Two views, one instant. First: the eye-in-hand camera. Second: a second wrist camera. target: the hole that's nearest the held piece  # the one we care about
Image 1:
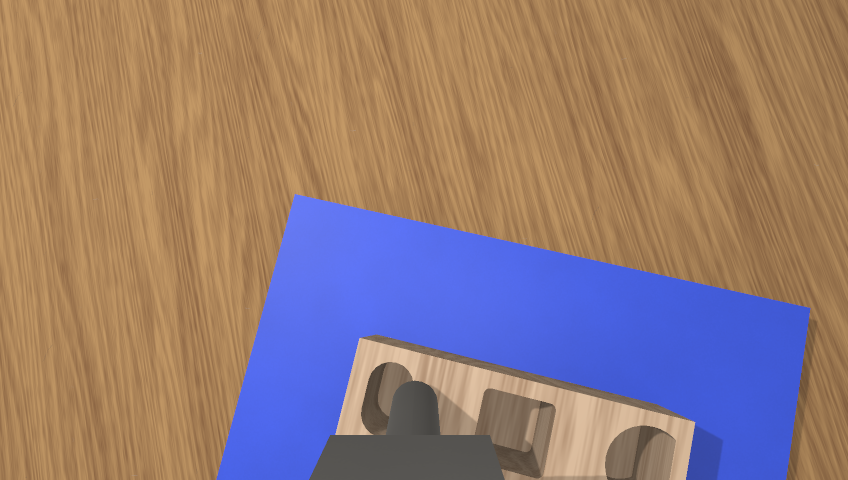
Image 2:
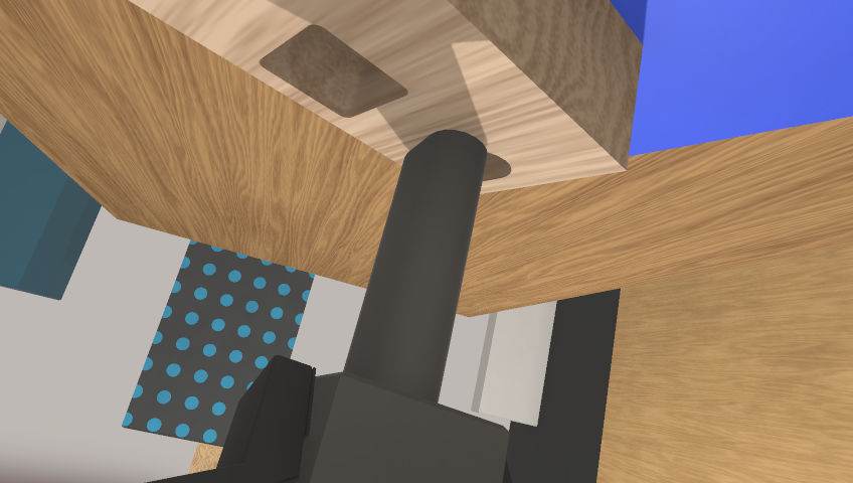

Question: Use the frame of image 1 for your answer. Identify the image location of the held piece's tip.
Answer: [414, 417]
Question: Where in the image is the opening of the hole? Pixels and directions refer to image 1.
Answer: [387, 399]
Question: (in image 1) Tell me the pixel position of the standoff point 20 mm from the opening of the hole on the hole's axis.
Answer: [378, 408]
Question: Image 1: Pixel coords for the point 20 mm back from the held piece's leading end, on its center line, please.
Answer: [413, 438]
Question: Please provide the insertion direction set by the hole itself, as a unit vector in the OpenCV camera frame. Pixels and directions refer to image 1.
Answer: [0.08, 0.15, 0.99]
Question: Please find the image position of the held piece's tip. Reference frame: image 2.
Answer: [444, 158]
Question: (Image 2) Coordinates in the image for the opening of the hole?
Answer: [467, 168]
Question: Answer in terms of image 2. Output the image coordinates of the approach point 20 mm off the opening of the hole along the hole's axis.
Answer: [453, 229]
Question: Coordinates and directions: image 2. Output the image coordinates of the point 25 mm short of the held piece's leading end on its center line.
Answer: [425, 235]
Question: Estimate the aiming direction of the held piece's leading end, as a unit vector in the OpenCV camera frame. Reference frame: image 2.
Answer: [0.21, -0.87, 0.44]
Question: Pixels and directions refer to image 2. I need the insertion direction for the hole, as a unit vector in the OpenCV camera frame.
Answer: [0.22, -0.94, 0.27]
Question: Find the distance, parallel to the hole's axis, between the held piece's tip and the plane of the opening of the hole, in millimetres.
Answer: 4 mm
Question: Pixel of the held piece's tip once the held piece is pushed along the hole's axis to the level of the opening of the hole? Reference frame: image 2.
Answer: [447, 147]
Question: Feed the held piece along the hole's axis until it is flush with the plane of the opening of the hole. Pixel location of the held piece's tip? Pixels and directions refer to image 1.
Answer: [415, 415]
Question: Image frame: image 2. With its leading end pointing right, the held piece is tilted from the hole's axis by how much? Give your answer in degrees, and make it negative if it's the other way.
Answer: 0
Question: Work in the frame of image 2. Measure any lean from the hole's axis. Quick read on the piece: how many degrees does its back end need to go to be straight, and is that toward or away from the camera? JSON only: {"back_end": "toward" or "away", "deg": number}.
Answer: {"back_end": "away", "deg": 10}
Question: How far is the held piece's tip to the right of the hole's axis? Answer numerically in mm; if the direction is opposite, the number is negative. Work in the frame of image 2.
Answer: -7
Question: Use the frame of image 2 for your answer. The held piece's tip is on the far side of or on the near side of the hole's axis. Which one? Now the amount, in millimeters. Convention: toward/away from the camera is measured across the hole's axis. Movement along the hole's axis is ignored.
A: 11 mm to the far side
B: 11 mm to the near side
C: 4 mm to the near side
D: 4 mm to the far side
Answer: B
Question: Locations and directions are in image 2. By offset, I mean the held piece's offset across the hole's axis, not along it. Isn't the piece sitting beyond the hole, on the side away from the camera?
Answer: No
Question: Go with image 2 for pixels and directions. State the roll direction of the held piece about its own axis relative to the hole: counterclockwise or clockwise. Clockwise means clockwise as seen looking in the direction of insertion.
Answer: counterclockwise
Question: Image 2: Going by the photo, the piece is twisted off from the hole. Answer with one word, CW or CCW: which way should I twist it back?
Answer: CW
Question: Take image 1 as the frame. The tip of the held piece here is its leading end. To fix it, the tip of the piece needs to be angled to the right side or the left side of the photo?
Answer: It needs to be angled to the right side.
